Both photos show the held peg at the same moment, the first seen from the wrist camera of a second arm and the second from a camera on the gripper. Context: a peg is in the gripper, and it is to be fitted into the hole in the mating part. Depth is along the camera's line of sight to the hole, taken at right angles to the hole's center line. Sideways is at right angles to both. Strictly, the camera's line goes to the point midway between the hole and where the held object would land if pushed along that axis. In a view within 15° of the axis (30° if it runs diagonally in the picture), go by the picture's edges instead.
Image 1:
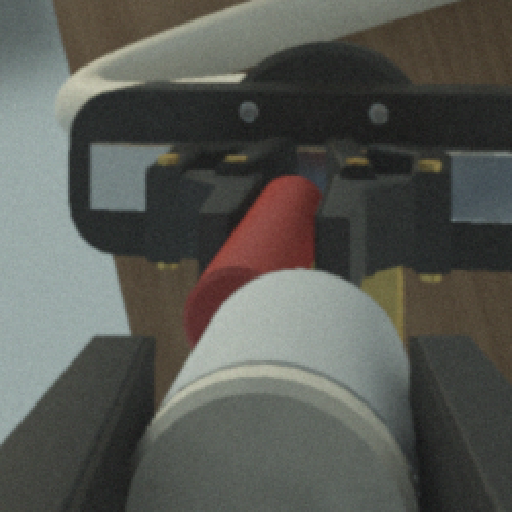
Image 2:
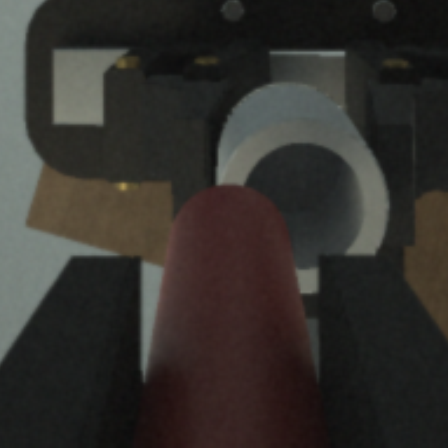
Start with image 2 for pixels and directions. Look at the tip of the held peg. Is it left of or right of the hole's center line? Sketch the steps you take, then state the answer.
Leading end at x=229, y=242, hole at x=302, y=205
Gap along the axis ≈ 11.0 mm
Pushed straight in, it lands at x=229, y=209
Its miss has a component of 73.6 px left
Scale that way ≈ 7.8 px/mm
Offset = 73.6 / 7.8 = 9.4 mm
Answer: left
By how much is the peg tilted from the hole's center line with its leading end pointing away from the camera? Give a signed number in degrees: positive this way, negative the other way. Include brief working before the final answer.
Leading end at x=229, y=242
30 mm back along its center line: x=230, y=393
If it were straight, that would be at x=230, y=387
The difference has a component of 5.7 px away from the camera
At about 13.1 px/mm, that's 5.7 / 13.1 = 0.4 mm
Its back end leans asin(0.4 / 30) = 1° that way, so its leading end points toward the camera
Answer: -1
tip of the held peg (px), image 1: x=236, y=324
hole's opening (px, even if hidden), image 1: x=303, y=374
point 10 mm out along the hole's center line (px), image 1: x=312, y=336
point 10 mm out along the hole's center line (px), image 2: x=310, y=234
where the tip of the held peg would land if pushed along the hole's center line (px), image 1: x=215, y=364
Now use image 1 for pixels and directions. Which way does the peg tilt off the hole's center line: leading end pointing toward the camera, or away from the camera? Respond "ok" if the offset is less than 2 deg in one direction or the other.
ok
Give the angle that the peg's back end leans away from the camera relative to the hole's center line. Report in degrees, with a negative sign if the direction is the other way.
-1
